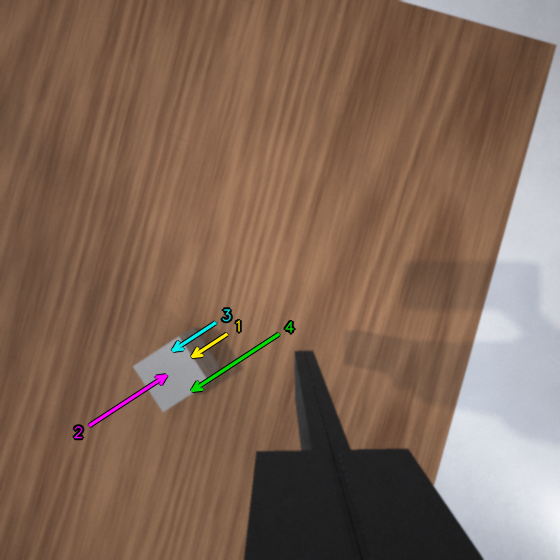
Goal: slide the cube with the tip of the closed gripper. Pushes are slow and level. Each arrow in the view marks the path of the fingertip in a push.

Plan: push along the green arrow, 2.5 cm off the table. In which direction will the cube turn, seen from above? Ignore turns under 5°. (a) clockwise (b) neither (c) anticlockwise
a
